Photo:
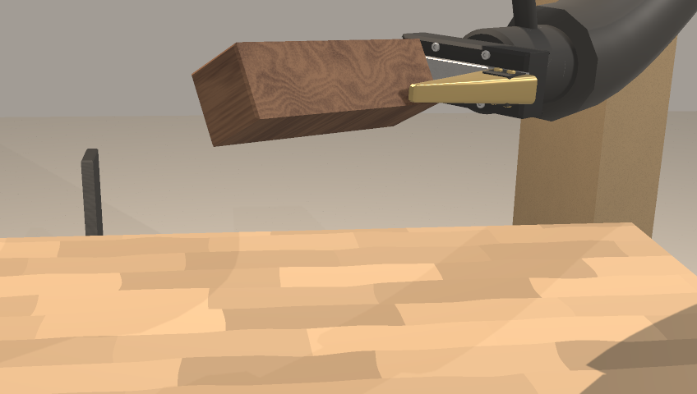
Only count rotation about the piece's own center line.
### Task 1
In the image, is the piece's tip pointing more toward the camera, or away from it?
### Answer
toward
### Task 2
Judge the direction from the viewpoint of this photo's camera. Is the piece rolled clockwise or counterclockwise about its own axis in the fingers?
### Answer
counterclockwise
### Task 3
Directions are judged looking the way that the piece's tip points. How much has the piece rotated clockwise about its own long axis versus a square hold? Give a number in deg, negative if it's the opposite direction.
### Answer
+31
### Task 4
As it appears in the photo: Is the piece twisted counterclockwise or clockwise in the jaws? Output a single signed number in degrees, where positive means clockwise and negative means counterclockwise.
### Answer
-31
